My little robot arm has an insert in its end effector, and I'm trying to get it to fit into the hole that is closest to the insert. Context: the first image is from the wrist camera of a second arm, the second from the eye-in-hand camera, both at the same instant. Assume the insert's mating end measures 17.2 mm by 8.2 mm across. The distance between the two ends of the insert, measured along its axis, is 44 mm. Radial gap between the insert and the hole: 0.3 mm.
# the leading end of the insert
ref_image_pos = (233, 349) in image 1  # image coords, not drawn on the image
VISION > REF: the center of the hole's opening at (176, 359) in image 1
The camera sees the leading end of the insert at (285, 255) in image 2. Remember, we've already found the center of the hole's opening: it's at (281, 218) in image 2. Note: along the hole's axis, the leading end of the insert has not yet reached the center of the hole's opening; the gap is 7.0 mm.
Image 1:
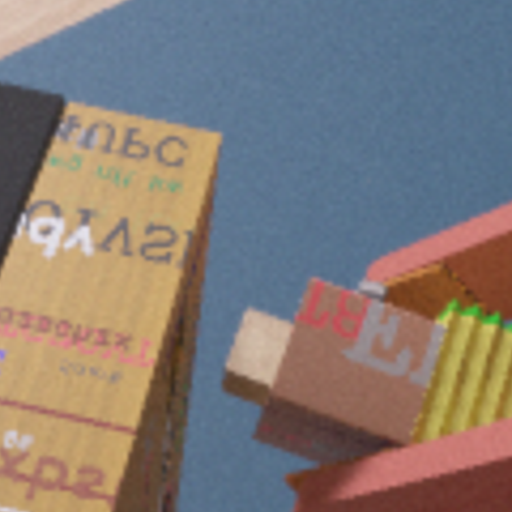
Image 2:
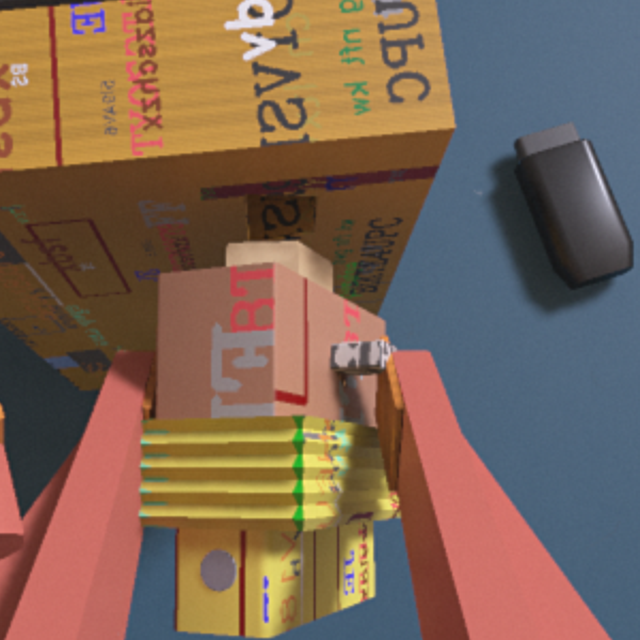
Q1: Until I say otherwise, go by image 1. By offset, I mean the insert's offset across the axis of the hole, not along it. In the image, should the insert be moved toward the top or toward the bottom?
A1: Bottom

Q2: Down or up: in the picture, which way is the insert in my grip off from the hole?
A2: up

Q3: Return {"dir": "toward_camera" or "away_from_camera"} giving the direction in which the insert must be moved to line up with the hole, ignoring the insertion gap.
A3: {"dir": "away_from_camera"}

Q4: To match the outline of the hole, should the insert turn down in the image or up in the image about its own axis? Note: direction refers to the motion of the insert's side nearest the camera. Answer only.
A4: up

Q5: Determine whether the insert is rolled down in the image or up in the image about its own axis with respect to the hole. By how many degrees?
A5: down, 24 degrees

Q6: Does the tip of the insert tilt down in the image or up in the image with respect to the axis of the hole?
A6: up
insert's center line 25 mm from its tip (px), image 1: (427, 420)
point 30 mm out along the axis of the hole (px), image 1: (410, 412)
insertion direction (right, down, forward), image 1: [-0.97, -0.21, 0.08]
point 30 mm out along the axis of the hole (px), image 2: (305, 441)
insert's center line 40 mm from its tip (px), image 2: (286, 580)
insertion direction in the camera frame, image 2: [-0.10, -0.97, 0.22]
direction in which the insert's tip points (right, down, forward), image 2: [0.00, -0.99, 0.13]
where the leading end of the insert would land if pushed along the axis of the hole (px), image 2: (280, 203)
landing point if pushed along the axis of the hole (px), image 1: (178, 336)

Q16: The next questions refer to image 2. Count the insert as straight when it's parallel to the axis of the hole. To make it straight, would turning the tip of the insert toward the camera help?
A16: No
